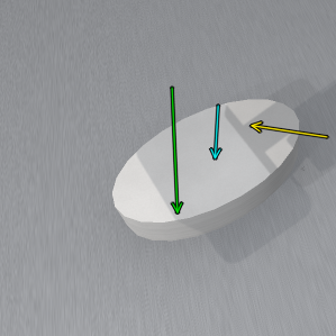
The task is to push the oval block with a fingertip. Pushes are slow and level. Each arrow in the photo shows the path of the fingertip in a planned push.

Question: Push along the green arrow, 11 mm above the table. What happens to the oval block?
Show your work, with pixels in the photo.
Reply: The push goes from (172, 87) to (177, 212).
In the photo, it goes mostly down.
The center of mass is at (213, 166).
The push's line passes left of the center of mass.
Pushing down, left of the center of mass, turns it counterclockwise.
Answer: It slides, and turns counterclockwise by about 45° (seen from above).
